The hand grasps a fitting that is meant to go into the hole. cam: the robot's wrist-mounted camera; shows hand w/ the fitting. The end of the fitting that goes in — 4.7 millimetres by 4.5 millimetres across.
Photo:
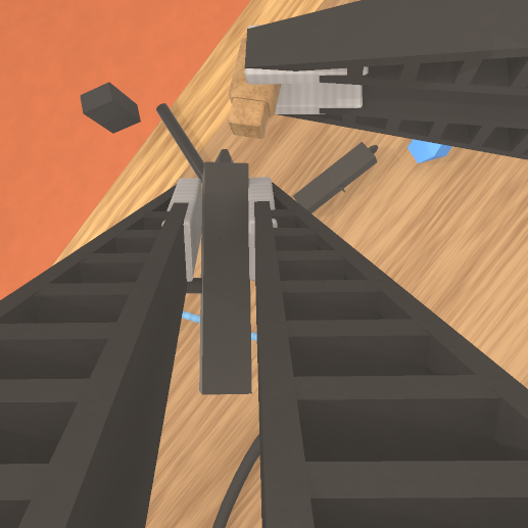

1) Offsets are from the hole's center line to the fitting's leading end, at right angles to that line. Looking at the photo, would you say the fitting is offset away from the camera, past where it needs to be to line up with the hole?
Yes

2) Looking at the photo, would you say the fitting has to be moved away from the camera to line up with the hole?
No

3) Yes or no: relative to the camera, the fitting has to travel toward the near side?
Yes

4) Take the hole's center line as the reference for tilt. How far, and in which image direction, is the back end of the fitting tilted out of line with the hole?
13° to the right

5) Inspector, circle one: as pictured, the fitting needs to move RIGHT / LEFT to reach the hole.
Right

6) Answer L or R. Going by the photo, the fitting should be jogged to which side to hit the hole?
R

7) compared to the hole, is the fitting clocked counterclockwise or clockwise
clockwise

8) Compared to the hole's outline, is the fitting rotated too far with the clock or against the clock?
with

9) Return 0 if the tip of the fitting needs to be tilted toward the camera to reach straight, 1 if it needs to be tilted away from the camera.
0
